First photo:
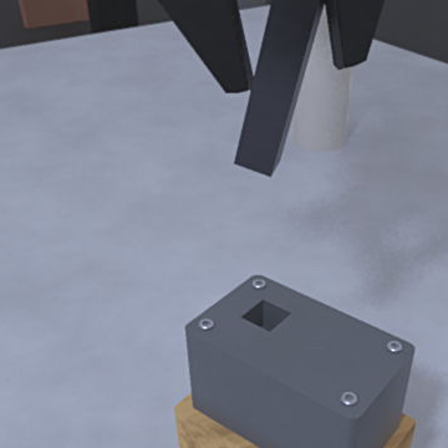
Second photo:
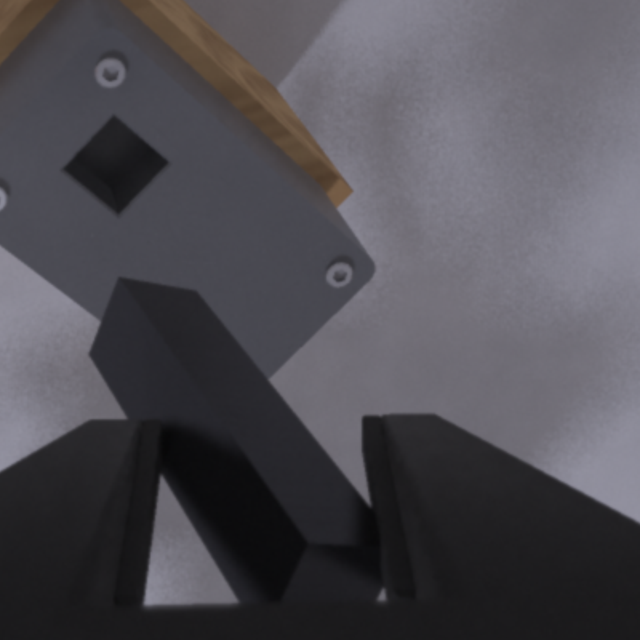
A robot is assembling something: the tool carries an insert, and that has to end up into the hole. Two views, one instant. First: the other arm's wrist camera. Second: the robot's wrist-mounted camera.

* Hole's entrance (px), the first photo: (266, 314)
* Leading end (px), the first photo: (257, 162)
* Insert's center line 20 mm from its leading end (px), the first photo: (275, 92)
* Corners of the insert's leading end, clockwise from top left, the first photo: (244, 148), (280, 161), (270, 177), (233, 163)
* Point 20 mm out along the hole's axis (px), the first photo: (266, 262)
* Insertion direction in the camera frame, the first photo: [-0.05, 0.79, 0.61]
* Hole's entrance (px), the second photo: (116, 166)
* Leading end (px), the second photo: (142, 322)
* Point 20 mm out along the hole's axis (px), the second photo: (132, 216)
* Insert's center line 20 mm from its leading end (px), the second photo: (209, 416)
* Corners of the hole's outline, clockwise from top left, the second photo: (114, 115), (169, 163), (118, 215), (63, 170)
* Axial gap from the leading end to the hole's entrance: 52.6 mm
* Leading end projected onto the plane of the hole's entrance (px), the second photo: (99, 165)
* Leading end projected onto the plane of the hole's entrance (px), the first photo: (258, 314)

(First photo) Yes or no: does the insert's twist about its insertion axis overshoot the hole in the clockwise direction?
No

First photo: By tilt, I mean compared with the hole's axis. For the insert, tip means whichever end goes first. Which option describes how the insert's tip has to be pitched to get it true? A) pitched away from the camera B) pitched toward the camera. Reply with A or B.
B

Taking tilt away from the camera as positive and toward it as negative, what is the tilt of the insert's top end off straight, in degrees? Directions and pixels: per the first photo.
-3°

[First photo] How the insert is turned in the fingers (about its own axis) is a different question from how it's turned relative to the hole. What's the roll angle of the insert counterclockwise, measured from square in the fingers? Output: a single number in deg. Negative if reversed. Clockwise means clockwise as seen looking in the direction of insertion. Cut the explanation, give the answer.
-25

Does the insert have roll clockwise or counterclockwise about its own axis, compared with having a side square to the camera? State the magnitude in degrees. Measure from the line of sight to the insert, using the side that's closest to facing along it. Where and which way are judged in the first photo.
Clockwise, 9°

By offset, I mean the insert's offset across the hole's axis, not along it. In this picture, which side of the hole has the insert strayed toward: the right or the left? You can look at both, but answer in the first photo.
It has strayed toward the left.

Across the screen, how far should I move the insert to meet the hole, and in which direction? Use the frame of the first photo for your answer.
2.6 mm to the right

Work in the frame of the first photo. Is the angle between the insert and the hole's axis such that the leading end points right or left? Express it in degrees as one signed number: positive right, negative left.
-13

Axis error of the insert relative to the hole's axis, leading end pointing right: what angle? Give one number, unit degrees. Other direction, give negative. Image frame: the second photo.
-11

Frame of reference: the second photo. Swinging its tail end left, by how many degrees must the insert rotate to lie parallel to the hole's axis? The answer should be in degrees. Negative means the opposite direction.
11
